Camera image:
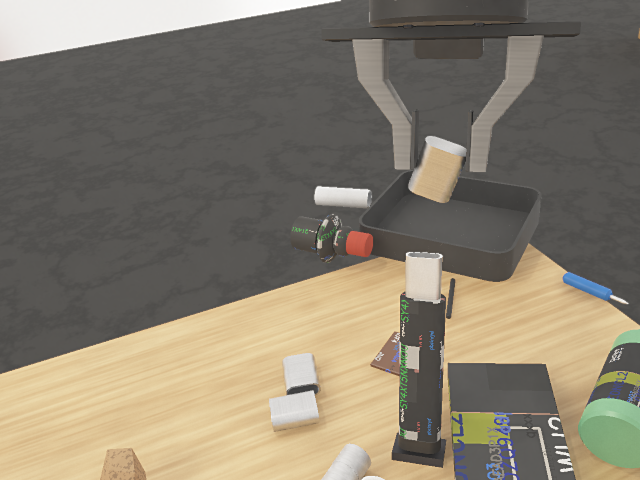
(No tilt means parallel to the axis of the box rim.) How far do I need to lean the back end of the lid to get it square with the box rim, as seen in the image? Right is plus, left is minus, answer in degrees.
-18°

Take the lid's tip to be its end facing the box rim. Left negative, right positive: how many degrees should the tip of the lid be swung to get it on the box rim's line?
18°

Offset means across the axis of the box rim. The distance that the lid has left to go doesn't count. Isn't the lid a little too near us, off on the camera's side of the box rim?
No

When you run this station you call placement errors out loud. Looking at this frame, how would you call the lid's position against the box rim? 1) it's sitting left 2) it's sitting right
2

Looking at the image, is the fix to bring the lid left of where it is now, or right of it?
The fix is to bring it left.

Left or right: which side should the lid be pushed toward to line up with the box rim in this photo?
left

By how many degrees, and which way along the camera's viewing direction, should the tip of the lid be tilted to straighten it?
15° toward the camera

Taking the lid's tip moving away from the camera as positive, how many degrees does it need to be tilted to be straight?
-15°

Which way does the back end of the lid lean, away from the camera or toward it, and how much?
Toward the camera, 15 degrees.
